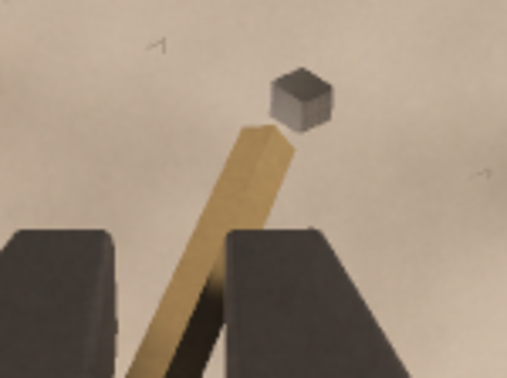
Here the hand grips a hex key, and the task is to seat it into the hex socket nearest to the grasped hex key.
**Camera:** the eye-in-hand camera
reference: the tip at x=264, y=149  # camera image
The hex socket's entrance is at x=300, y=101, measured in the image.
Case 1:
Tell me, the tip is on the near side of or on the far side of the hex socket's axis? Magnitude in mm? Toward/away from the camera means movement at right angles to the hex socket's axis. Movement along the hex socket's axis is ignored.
0 mm

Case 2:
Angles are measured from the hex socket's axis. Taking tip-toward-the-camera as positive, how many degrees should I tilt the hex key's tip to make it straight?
-4 degrees

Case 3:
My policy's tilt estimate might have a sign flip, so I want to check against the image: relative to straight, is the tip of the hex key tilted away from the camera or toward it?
The tip is tilted toward the camera.

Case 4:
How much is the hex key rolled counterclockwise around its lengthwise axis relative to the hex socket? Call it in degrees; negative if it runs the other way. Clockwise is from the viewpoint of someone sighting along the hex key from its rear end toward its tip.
-19

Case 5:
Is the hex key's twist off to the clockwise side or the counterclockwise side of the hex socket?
clockwise

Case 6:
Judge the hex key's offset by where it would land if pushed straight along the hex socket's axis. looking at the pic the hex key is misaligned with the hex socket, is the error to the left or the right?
to the left

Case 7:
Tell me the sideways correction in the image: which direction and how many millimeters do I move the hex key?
Right, 2 mm

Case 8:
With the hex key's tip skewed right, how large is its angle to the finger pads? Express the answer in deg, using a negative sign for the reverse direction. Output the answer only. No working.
+13

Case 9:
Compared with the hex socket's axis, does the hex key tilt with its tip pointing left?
no

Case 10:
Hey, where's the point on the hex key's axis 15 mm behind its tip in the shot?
x=215, y=260

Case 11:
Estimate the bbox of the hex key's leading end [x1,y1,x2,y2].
[233, 123, 294, 175]

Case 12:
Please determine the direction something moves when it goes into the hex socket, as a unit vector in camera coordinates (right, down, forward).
[0.08, -0.57, 0.82]

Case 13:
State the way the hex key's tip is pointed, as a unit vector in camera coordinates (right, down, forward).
[0.20, -0.59, 0.78]

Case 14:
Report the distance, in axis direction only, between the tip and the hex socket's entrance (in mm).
10

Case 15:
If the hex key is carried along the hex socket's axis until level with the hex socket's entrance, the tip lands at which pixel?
x=275, y=92

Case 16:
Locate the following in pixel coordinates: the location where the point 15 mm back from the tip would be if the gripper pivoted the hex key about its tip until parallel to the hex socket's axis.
x=243, y=253
